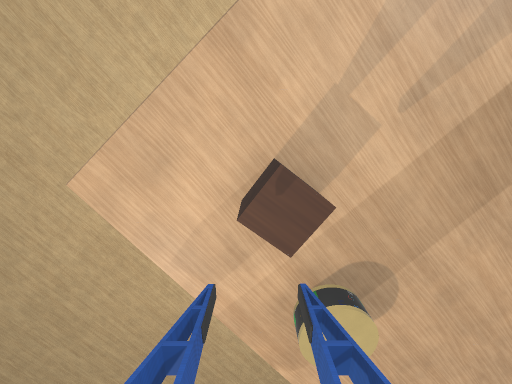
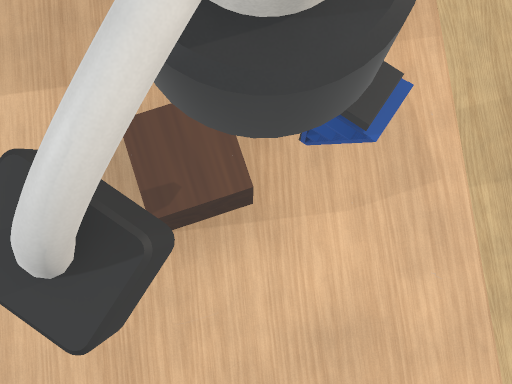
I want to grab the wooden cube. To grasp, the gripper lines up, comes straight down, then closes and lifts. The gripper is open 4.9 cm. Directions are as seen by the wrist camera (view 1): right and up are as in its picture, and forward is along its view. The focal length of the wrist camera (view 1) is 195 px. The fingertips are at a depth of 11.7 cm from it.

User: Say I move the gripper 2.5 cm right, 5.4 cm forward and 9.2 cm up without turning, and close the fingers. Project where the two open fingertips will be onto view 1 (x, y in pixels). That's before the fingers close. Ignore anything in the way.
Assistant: (257, 154) and (313, 154)

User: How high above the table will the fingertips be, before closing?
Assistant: 2.4 cm

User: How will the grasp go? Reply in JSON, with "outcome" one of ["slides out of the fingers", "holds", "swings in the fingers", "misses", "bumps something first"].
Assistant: {"outcome": "slides out of the fingers"}

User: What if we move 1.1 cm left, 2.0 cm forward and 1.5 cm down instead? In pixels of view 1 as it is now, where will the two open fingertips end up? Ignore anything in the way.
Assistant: (206, 297) and (275, 297)

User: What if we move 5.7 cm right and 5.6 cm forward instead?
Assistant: (292, 258) and (348, 258)
